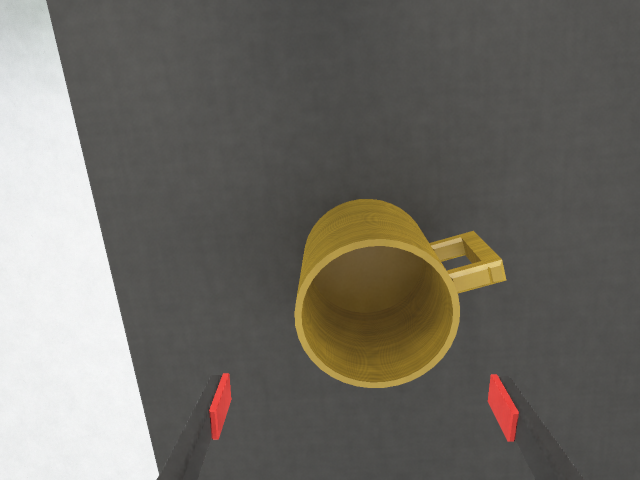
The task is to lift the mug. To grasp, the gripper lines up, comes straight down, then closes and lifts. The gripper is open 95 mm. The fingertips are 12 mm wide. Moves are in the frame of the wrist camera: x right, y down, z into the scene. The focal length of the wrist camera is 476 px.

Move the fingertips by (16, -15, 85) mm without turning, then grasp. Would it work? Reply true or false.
true
